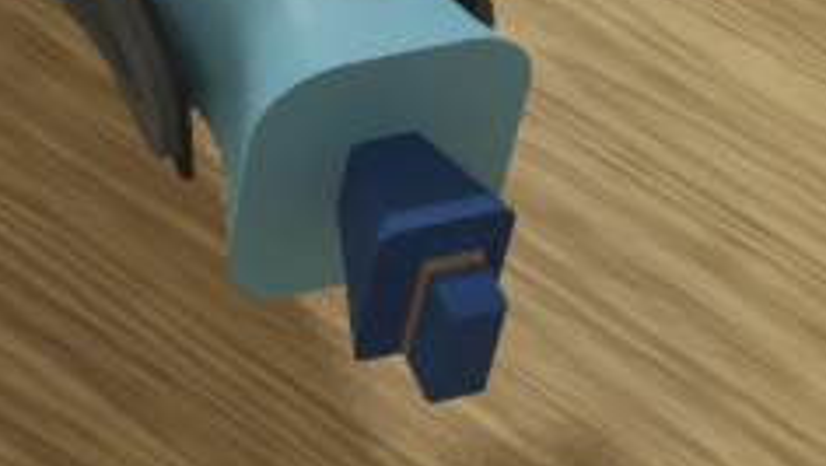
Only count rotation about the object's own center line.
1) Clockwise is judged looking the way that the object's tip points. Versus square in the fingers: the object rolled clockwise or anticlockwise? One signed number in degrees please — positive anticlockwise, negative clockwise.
9

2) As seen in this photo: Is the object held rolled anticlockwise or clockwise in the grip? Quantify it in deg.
9° clockwise

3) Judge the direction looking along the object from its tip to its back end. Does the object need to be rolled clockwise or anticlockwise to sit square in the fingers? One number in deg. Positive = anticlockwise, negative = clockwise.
9
